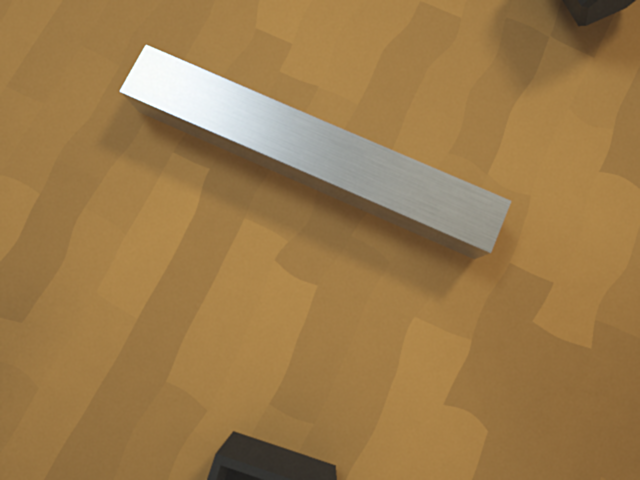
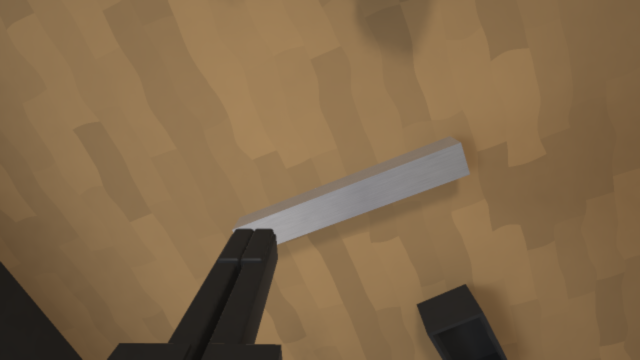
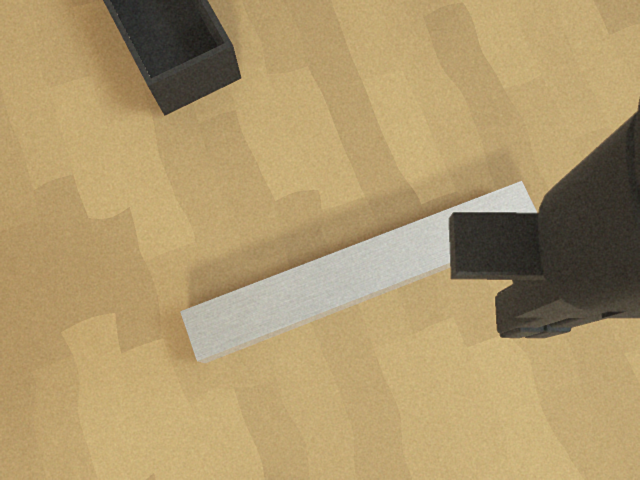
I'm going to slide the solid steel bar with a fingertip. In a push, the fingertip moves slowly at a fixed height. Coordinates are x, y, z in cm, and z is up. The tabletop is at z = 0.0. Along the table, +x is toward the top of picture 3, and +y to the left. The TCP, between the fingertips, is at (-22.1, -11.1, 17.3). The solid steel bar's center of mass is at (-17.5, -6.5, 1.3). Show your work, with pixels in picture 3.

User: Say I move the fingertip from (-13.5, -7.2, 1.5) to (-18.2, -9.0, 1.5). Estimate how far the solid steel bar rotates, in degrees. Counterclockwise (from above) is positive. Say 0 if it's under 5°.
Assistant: Center of mass: (363, 272)
Path: (373, 210) to (404, 283)
Looking along the push, its line passes 2.1 cm left of the center of mass.
Pushing on the left turns it clockwise.
Answer: -21
